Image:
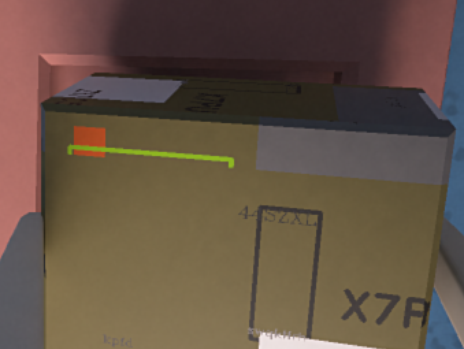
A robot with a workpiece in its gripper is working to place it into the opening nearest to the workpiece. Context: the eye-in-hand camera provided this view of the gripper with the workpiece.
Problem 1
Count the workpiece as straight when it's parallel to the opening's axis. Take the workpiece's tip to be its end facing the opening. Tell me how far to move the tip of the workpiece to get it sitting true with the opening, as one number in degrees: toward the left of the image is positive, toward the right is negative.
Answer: 18.8°
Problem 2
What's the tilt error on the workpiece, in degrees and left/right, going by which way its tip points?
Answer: 18.8° right
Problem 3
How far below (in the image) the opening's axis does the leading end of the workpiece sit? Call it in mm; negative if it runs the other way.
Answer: -0.5
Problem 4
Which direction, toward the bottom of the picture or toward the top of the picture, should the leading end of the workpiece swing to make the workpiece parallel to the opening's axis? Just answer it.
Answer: down
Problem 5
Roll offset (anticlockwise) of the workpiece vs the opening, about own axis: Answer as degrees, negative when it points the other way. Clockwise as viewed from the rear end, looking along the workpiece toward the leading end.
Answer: +1.3
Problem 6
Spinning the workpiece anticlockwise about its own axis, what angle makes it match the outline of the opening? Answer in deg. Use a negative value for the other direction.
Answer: -1.3
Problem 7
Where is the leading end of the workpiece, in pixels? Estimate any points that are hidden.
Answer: x=241, y=192
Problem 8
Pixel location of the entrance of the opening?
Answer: x=191, y=179
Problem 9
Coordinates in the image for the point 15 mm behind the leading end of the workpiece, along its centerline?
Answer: x=232, y=223
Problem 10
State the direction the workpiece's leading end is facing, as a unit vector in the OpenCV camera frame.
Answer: [0.30, -0.25, 0.92]
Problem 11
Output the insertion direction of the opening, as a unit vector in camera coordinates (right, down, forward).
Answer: [-0.02, -0.24, 0.97]
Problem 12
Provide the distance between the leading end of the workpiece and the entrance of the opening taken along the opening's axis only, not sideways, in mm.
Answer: 9.8
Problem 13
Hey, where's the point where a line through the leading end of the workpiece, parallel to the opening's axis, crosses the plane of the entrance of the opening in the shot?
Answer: x=226, y=176
